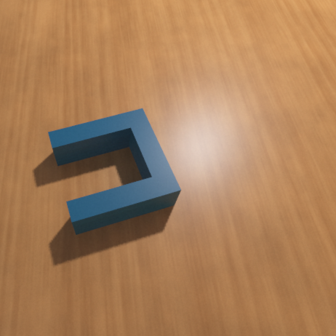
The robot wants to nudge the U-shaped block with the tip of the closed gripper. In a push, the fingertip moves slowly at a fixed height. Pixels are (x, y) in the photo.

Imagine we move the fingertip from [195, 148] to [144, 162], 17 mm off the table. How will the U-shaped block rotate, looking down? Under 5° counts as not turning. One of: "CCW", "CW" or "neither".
neither
